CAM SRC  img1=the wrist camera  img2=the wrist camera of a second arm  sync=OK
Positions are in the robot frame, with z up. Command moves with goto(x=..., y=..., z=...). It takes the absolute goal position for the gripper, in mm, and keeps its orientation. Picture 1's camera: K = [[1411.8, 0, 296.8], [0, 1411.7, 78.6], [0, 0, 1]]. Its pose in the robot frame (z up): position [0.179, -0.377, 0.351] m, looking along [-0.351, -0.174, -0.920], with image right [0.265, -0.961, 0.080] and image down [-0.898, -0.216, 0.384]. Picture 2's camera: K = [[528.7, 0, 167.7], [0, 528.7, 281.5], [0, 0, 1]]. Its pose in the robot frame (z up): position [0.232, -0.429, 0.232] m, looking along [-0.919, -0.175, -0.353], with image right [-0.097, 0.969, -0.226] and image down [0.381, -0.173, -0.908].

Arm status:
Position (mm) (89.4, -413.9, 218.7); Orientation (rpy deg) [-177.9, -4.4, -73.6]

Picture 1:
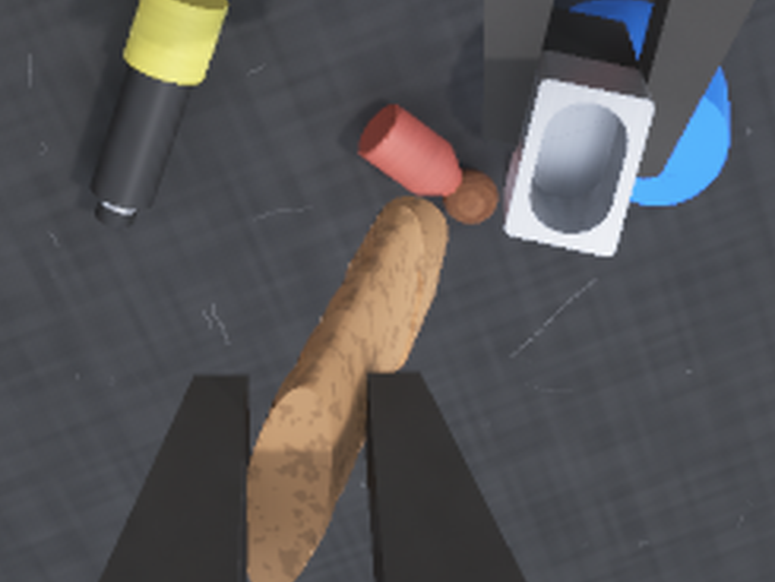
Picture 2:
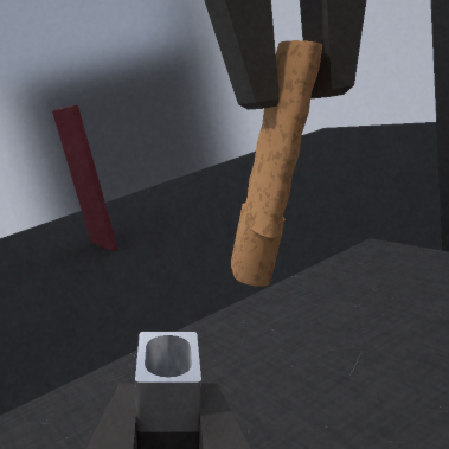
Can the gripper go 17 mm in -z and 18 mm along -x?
goto(x=71.4, y=-413.9, z=201.7)
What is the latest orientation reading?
[-177.9, -4.4, -73.6]
